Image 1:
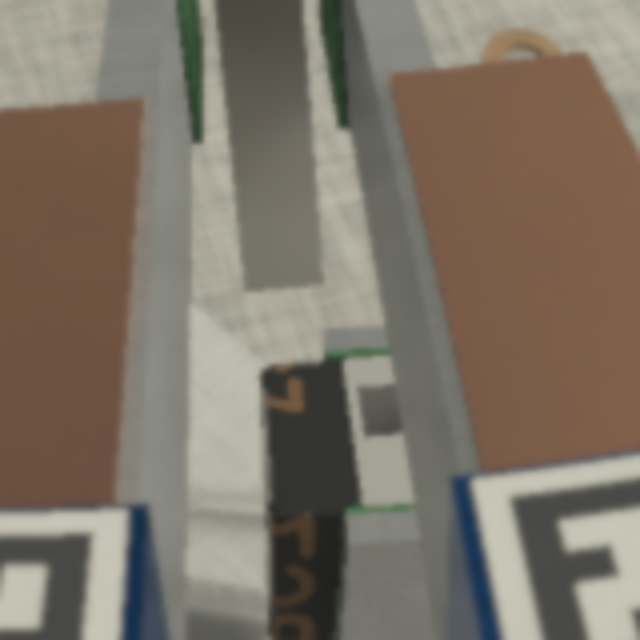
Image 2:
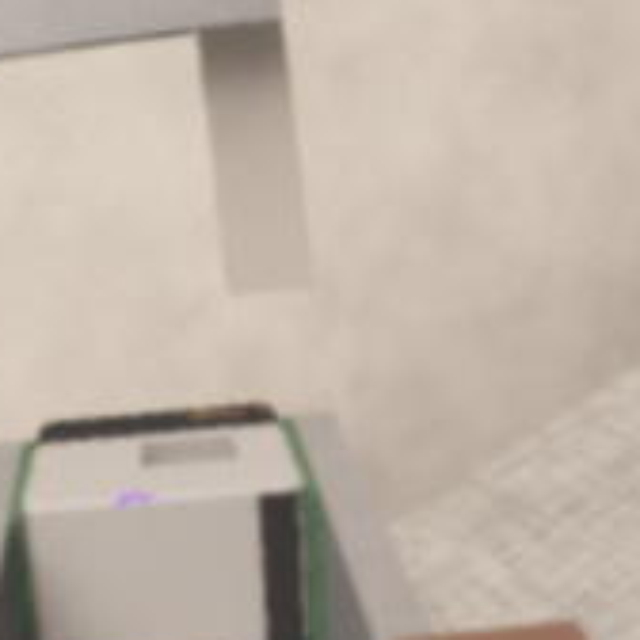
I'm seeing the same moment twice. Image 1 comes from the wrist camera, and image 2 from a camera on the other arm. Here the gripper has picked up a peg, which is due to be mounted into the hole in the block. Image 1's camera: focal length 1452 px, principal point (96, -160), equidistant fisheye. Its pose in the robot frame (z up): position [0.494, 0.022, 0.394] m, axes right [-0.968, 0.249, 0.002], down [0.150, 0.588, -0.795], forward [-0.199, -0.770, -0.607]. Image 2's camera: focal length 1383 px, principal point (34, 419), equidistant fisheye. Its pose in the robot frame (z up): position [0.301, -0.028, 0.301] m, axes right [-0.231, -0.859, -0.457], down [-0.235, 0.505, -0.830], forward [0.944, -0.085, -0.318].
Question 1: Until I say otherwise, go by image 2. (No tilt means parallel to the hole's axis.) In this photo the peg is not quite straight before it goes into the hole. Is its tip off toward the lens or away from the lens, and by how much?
Toward the lens, 2.0°
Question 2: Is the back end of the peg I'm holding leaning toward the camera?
No.
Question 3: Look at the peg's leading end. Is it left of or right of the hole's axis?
Right
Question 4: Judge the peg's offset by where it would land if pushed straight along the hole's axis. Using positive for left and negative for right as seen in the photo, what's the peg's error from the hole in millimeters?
-10 mm
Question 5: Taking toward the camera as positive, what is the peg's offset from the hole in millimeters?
-14 mm
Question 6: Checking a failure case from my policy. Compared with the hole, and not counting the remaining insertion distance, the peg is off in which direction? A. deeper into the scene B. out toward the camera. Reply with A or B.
A
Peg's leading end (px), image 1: (282, 266)
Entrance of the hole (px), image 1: (400, 406)
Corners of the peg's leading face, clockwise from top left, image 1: (242, 247), (318, 240), (323, 285), (243, 292)
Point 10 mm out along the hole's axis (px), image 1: (402, 340)
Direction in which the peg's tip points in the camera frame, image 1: [0.13, 0.94, 0.31]
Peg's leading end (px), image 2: (268, 286)
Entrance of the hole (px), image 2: (188, 448)
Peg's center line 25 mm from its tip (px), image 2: (242, 68)
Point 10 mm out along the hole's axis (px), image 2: (180, 358)
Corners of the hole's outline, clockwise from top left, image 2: (142, 439), (229, 431), (236, 457), (143, 466)
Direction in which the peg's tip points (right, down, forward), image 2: [0.14, 0.96, 0.23]
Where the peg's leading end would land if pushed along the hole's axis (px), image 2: (277, 406)
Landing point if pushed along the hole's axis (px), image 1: (285, 359)
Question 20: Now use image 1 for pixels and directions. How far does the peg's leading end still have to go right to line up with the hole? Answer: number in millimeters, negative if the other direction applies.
14
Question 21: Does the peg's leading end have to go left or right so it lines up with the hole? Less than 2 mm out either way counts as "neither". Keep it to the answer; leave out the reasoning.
Right
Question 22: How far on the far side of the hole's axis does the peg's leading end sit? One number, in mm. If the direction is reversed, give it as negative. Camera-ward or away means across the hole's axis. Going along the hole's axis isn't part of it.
10
